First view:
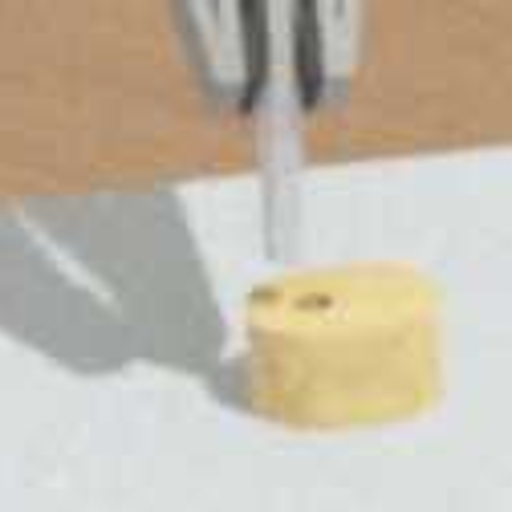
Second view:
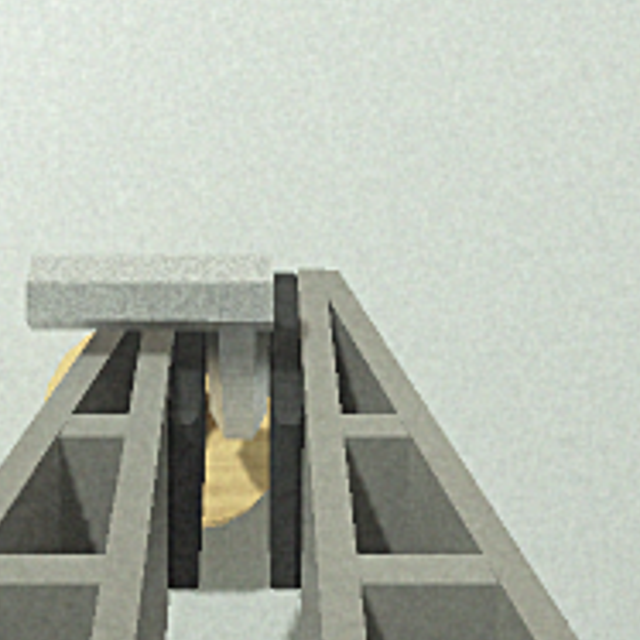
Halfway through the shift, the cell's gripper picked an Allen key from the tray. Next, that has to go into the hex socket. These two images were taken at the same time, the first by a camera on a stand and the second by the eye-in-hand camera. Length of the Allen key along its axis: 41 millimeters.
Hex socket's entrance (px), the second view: (205, 418)

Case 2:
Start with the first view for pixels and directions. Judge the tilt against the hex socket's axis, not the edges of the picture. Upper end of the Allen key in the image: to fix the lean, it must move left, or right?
left

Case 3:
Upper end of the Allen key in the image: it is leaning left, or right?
right

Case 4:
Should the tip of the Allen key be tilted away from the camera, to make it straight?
No

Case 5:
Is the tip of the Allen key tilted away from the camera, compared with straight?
Yes
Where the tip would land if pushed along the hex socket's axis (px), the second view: (236, 421)
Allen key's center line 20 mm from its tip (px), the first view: (279, 94)
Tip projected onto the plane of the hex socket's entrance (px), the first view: (288, 304)
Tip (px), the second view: (239, 413)
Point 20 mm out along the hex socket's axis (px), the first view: (297, 137)
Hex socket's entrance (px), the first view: (312, 302)
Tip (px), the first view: (283, 256)
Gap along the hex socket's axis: 6.0 mm
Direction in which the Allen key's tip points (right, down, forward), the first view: [-0.06, 0.73, 0.69]
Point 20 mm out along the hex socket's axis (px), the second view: (211, 390)
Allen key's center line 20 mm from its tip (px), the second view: (238, 359)

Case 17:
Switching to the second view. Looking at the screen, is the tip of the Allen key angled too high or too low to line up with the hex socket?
Too low

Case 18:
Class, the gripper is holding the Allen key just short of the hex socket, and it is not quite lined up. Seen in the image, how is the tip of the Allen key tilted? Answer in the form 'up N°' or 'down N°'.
down 5°
